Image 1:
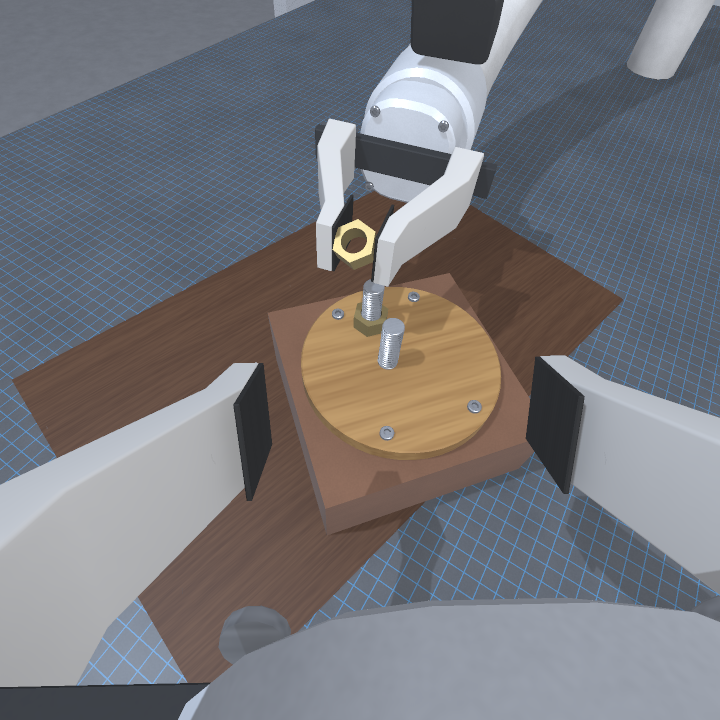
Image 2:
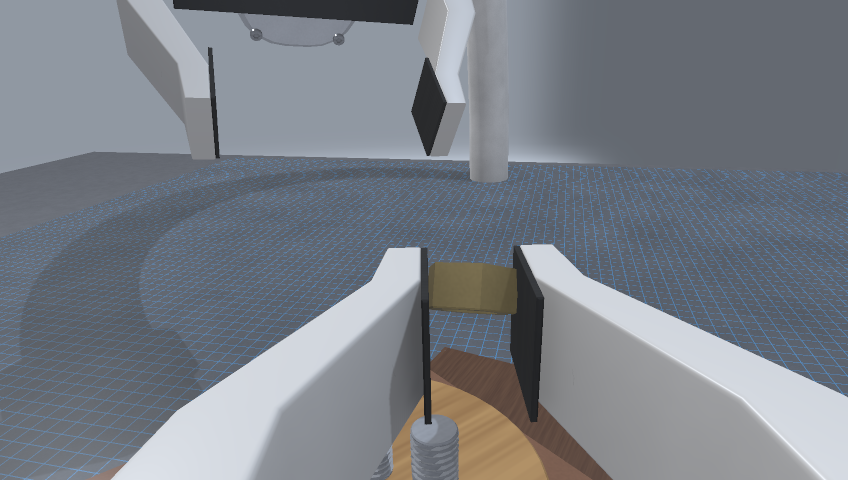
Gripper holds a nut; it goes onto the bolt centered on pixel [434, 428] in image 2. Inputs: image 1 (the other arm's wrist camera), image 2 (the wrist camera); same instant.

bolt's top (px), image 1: (374, 285)
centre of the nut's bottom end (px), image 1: (358, 249)
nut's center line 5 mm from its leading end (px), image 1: (355, 244)
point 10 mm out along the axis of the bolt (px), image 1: (375, 270)
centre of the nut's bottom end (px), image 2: (469, 311)
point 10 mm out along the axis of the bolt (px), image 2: (433, 385)
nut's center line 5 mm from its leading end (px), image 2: (471, 286)
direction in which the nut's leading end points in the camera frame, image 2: [-0.07, 0.98, -0.16]
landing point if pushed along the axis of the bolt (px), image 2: (469, 412)
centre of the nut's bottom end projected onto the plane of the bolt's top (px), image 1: (355, 288)
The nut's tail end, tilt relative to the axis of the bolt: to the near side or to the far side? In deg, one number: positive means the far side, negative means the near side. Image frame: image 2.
29
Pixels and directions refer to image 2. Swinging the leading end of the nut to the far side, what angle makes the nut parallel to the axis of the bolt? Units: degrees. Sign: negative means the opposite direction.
29
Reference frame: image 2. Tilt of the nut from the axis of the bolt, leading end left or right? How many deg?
left, 4°
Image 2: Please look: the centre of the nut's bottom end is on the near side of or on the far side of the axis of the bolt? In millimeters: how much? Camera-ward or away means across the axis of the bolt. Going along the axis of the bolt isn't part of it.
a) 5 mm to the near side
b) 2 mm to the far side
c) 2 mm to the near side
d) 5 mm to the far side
d
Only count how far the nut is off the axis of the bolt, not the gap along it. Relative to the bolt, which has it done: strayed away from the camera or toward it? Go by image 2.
away
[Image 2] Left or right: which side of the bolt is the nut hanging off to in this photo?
right
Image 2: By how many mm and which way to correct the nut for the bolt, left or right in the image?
7 mm left
